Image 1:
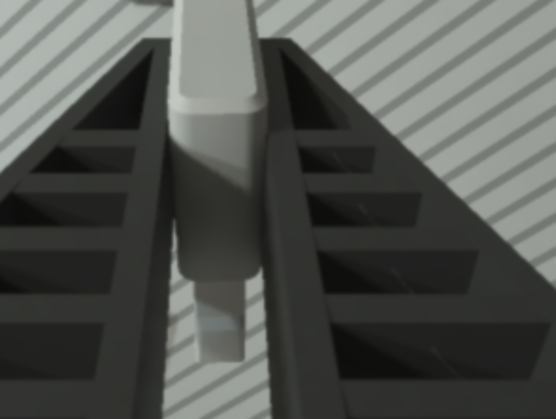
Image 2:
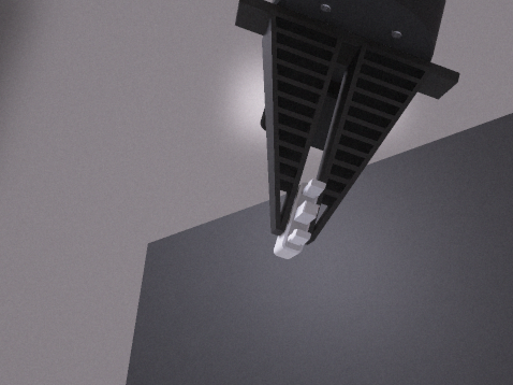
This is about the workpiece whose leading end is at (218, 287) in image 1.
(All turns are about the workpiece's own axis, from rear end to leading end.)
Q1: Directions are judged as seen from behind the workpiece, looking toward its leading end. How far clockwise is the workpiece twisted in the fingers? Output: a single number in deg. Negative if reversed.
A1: -1
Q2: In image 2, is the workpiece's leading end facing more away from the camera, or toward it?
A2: toward
